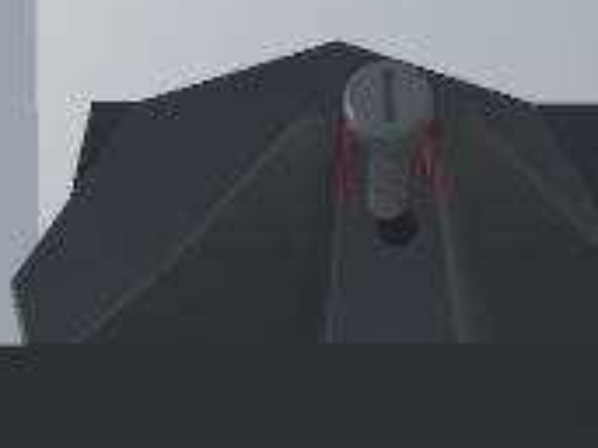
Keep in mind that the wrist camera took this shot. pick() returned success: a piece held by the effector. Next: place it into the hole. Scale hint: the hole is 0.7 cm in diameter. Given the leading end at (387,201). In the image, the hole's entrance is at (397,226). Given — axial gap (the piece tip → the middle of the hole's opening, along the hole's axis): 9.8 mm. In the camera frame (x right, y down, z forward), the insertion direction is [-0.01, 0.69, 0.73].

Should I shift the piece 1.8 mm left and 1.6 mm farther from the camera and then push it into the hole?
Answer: No. That move goes the wrong way. Tilt the piece's rear end 7 degrees farther from the camera, pivoting on its leading end. Shift the piece 1.8 mm right and 1.6 mm farther from the camera. Then guide it straight in.
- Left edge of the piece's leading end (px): (368,200)
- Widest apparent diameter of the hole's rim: 44 px
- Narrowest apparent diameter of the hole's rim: 38 px
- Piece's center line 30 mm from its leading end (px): (388,102)
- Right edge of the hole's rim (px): (419,227)
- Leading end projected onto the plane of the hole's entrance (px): (386,234)
